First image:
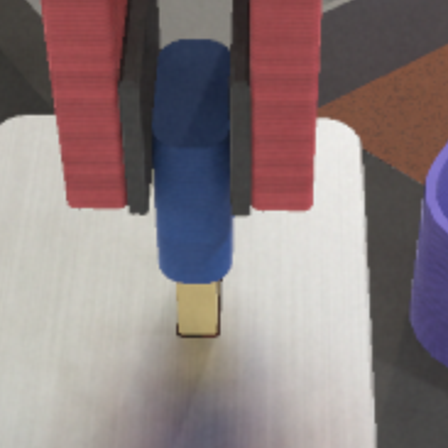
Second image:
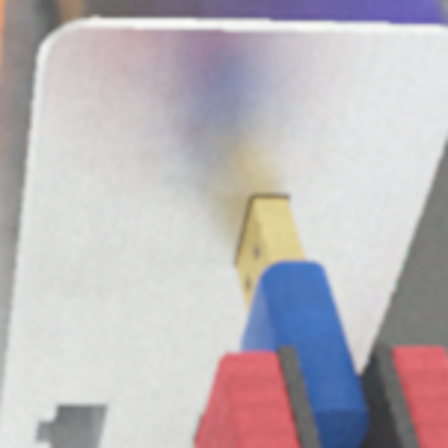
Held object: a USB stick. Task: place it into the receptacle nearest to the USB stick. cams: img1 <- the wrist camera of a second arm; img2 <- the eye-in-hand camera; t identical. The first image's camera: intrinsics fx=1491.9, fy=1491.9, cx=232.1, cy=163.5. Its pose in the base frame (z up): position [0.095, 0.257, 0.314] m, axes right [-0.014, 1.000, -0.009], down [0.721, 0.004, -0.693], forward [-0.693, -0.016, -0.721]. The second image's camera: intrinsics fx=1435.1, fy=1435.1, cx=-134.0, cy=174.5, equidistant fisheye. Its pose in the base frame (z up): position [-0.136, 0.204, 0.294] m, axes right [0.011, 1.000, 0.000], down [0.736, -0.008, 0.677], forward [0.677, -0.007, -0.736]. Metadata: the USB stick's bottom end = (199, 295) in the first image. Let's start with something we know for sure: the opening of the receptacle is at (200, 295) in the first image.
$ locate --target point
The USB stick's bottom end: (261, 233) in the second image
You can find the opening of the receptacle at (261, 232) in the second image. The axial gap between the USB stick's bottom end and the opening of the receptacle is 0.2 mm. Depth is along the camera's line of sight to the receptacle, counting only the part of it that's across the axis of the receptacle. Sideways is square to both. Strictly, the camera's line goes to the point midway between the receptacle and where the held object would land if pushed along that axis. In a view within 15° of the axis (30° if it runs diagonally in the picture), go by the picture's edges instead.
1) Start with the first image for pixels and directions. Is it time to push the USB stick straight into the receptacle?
Yes. It's lined up and straight, so slide it straight in.

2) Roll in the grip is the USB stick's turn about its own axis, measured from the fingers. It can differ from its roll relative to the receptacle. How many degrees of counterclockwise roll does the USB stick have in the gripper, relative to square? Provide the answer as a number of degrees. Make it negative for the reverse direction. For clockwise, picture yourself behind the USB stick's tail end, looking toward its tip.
-0.1
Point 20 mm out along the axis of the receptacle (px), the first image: (195, 180)
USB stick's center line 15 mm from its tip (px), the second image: (286, 327)
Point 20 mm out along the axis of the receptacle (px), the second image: (295, 359)
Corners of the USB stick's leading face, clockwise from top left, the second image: (252, 197), (288, 197), (269, 268), (234, 268)
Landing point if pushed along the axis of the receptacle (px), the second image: (261, 232)
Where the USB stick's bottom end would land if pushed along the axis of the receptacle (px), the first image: (199, 295)
